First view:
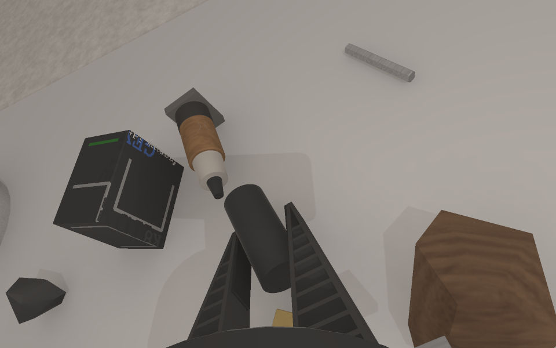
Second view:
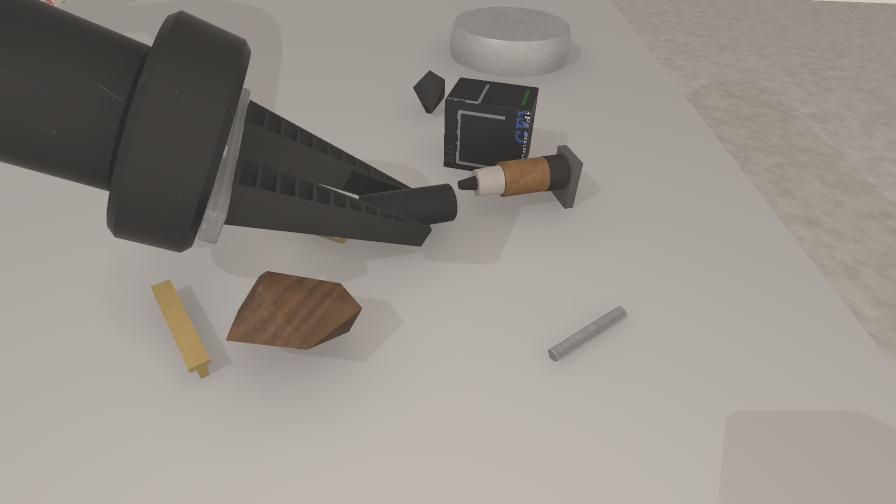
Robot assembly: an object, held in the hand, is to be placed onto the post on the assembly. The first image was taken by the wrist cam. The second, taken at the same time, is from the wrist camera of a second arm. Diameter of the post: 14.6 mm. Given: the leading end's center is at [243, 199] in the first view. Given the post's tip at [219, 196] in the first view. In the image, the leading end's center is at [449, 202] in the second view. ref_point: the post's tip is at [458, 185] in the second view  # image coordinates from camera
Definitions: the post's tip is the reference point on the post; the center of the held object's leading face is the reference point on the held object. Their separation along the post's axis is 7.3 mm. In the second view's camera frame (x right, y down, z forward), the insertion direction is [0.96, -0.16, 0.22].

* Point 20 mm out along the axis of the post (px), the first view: [231, 232]
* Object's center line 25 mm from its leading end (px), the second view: [400, 209]
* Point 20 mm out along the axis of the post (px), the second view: [419, 190]
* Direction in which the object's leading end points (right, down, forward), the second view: [0.91, -0.19, 0.37]
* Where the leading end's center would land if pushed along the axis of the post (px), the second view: [464, 200]
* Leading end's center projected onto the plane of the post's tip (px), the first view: [239, 187]

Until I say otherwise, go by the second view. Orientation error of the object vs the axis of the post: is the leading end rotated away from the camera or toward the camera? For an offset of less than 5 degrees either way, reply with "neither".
Away

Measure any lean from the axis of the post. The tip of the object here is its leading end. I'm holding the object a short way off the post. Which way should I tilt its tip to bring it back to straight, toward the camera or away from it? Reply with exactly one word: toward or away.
toward

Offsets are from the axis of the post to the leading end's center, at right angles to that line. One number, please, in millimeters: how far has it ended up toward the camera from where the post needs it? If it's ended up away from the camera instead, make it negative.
+6 mm

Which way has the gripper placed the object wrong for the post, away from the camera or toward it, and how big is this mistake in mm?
Toward the camera, 6 mm.

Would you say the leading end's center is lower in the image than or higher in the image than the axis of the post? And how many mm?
Lower, 8 mm

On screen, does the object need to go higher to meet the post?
Yes

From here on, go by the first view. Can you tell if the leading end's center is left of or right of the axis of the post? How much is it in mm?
Right, 10 mm

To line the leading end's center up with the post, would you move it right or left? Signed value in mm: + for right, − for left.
-10
